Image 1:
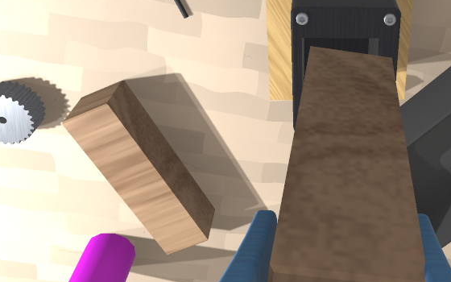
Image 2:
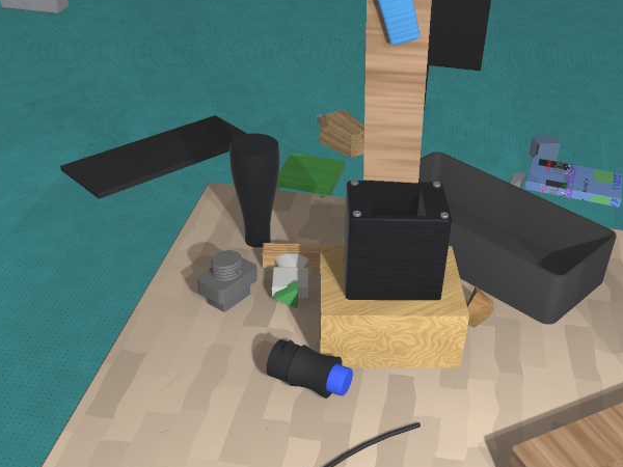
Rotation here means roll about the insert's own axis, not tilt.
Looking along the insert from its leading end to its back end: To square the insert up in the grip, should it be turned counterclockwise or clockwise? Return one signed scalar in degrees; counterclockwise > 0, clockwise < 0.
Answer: -7

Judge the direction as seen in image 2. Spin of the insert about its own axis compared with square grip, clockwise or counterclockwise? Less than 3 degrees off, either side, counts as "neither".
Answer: clockwise

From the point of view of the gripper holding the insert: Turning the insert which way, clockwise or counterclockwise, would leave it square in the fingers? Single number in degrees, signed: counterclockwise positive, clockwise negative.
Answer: +7
